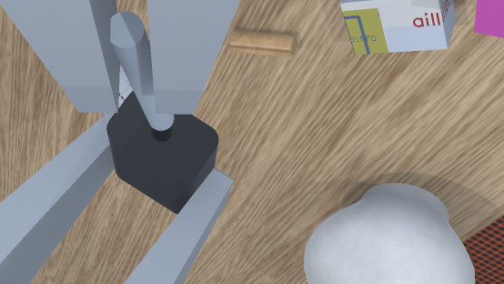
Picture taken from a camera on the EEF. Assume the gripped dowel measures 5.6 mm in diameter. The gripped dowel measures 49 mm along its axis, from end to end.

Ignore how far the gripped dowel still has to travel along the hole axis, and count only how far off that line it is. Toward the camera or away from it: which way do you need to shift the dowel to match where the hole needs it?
Away

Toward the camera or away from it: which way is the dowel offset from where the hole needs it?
Toward

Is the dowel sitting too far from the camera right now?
No

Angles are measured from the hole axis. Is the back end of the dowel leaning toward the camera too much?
Yes

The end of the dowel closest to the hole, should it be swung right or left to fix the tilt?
It should be swung left.

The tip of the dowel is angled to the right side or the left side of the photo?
It is angled to the right side.
